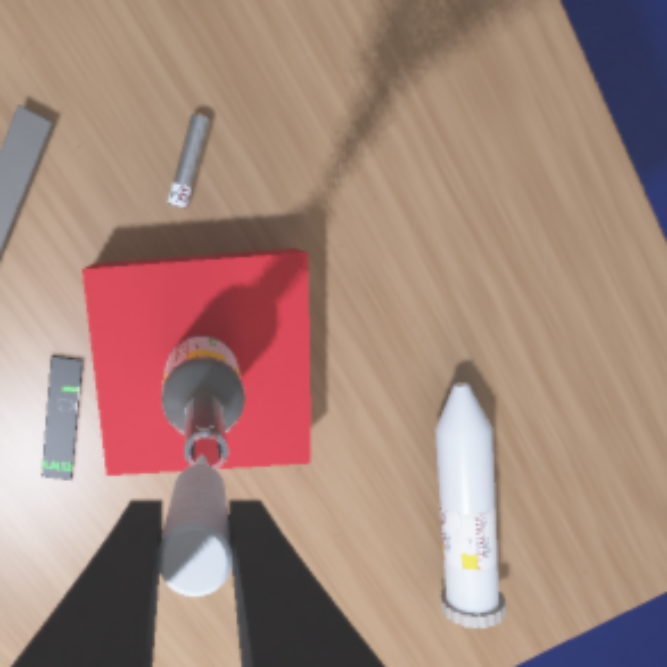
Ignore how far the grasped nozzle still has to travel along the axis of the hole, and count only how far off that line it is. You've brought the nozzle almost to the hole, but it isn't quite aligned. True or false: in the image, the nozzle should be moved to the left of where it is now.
False
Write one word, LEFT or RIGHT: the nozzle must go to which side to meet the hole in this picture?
RIGHT
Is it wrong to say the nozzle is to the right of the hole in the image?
Yes
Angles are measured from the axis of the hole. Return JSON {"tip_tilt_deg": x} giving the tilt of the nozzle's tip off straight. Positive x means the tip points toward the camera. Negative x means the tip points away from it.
{"tip_tilt_deg": -12}
